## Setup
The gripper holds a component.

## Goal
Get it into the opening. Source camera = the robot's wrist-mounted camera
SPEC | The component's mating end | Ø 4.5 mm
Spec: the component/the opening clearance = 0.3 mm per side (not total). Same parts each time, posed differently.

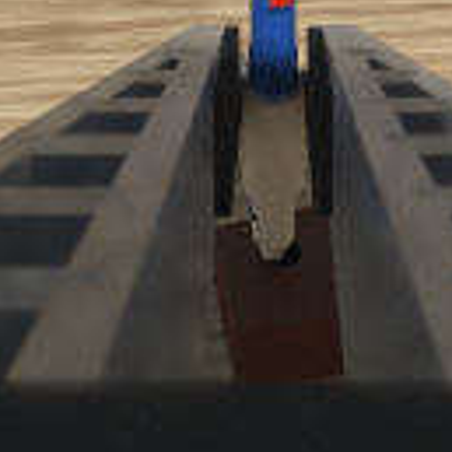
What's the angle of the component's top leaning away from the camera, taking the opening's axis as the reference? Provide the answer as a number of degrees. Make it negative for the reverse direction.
0.0

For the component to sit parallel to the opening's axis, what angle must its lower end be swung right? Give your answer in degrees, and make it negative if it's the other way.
0.0

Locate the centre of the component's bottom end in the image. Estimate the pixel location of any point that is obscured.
[273, 247]

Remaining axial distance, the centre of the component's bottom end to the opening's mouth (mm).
2 mm

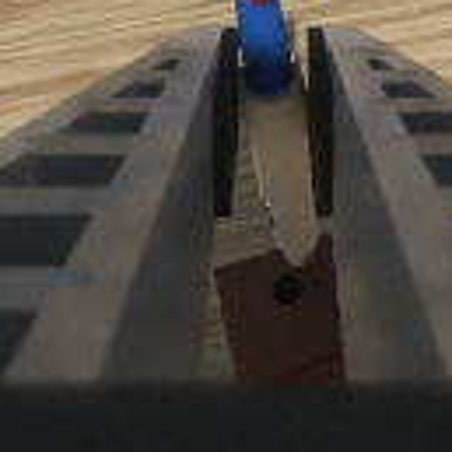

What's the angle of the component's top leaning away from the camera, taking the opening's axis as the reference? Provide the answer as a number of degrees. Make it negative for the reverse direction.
1.2

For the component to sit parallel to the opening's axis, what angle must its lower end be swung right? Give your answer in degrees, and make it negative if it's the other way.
3.9

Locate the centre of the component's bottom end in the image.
[299, 254]

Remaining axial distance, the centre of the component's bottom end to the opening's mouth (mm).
3 mm
